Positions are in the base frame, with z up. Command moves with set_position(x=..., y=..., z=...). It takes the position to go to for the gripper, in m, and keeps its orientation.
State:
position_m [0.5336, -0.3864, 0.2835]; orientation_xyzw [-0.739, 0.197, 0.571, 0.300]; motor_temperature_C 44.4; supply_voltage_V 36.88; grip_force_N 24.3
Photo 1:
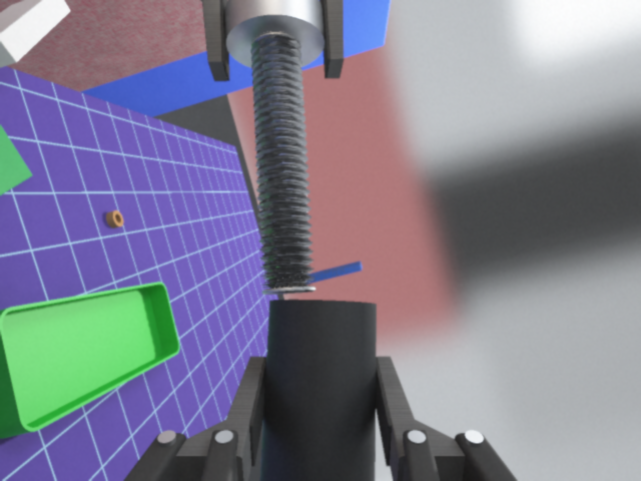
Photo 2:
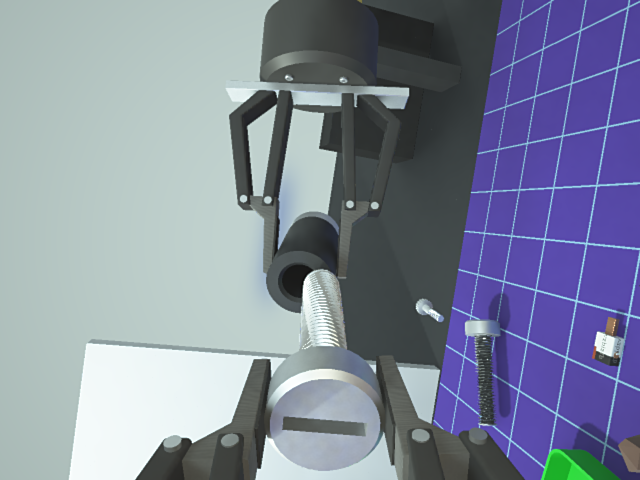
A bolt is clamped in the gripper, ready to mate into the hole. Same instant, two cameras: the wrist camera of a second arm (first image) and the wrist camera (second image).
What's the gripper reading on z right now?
0.2835 m
